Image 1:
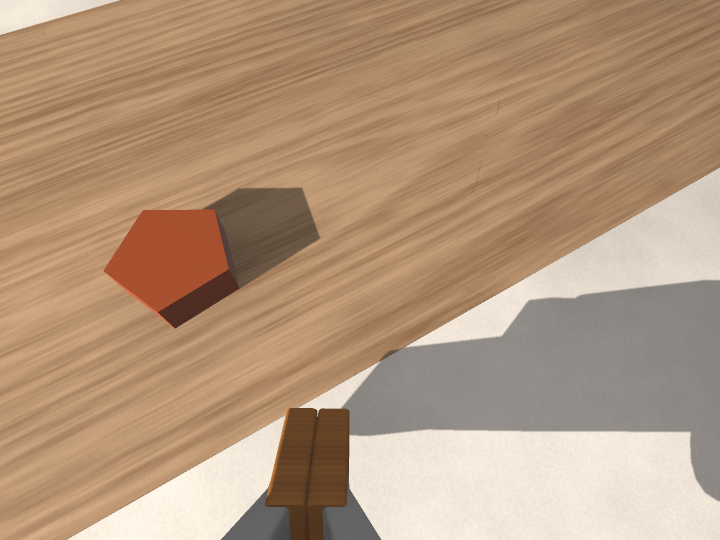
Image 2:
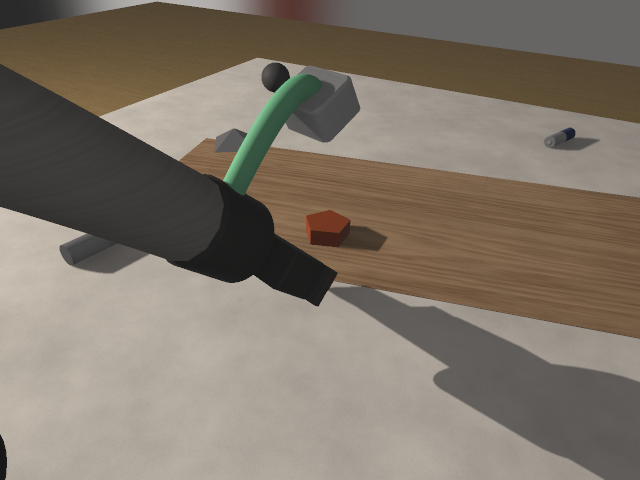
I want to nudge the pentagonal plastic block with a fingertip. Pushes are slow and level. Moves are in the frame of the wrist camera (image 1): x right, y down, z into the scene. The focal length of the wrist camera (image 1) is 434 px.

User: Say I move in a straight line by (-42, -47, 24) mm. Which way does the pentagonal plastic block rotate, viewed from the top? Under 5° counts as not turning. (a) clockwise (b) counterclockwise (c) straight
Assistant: b

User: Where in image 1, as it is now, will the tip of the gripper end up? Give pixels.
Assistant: (199, 259)

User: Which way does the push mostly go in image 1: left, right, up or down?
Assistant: up

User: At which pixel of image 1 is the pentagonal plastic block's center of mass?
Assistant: (177, 263)

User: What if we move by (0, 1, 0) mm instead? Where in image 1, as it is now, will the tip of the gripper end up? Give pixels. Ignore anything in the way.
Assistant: (318, 435)
